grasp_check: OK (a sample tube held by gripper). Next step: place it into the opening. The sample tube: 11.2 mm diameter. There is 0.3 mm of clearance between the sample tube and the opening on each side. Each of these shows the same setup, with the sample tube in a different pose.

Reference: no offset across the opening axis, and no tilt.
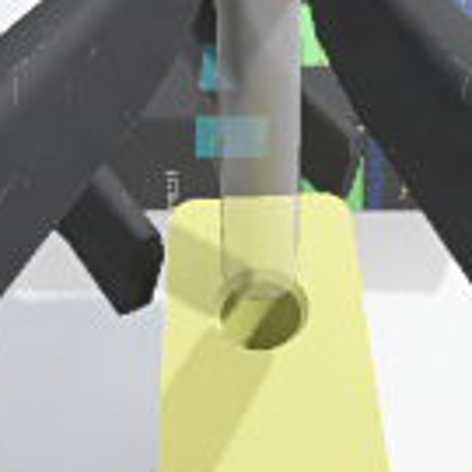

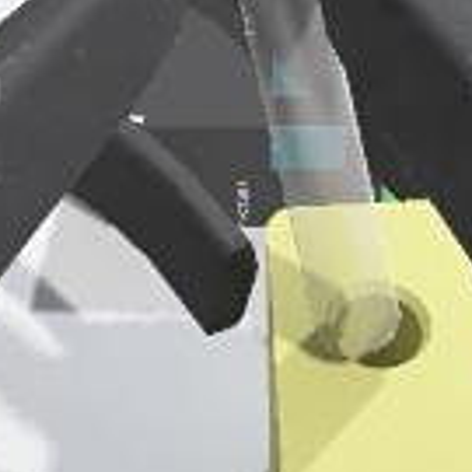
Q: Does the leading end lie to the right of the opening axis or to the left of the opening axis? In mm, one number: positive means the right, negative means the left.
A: -2.4
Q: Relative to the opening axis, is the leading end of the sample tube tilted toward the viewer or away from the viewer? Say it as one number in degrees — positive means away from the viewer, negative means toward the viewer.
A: -11
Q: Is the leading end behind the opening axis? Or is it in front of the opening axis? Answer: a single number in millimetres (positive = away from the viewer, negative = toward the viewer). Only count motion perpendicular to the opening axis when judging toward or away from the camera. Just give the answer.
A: -2.9
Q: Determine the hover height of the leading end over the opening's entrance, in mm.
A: 1.7

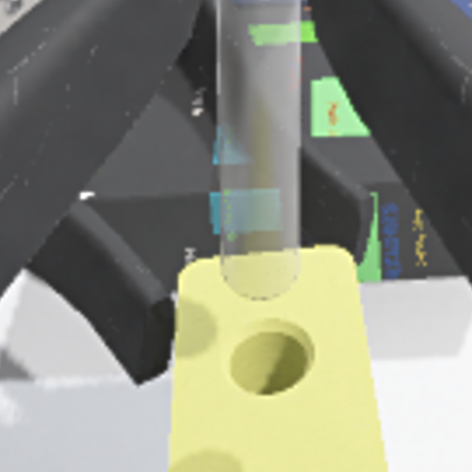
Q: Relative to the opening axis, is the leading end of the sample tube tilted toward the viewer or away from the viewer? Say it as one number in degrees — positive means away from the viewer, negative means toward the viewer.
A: 6
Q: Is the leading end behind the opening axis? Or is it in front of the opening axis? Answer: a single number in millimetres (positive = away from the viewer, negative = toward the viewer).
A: -3.0
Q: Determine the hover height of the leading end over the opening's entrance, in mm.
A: 16.6

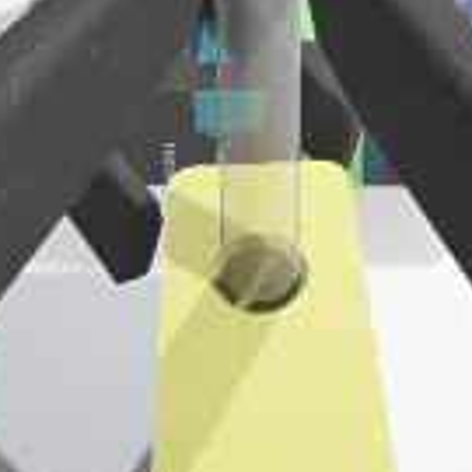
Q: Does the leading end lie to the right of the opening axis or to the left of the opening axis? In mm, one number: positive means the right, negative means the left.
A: 0.1
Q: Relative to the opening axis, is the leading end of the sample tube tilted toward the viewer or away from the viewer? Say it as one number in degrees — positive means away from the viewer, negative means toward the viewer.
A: 0
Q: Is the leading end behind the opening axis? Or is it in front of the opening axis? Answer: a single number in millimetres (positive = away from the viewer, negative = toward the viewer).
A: 0.0
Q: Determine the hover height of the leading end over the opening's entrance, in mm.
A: 0.2

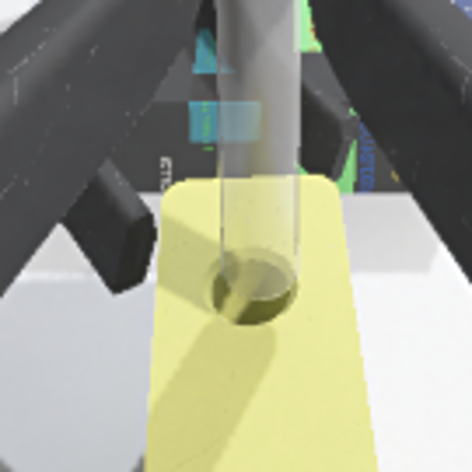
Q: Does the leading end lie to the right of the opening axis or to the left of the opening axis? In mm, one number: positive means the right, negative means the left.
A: 1.5
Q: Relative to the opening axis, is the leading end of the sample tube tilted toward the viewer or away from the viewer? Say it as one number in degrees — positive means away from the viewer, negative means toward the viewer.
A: 0
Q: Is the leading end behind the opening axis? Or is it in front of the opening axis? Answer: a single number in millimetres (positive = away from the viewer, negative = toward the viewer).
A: -3.4
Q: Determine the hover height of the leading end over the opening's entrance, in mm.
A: 5.9

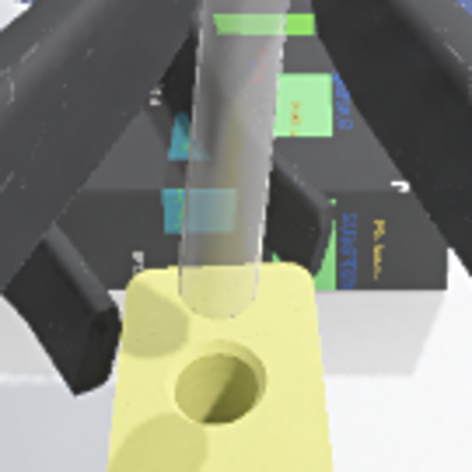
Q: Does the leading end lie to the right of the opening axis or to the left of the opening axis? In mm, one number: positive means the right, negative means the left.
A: 0.3
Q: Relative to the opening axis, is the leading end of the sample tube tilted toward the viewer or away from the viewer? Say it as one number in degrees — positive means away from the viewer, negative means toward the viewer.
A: 1
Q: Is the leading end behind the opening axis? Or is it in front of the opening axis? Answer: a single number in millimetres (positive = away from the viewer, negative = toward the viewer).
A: 2.4
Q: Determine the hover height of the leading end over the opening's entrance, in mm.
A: 12.4

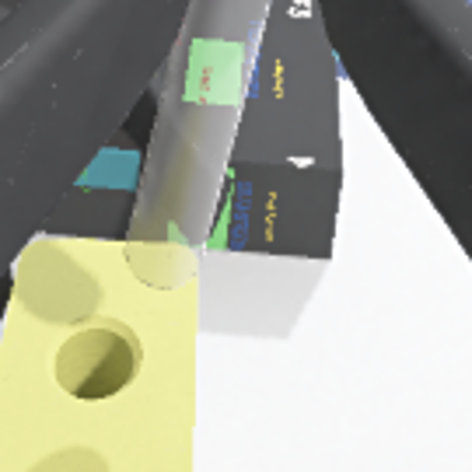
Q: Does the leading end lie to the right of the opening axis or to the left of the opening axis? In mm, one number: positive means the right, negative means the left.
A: 8.5
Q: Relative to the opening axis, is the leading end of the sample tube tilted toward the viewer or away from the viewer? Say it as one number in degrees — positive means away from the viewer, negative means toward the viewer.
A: 1
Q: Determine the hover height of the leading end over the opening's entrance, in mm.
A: 18.6
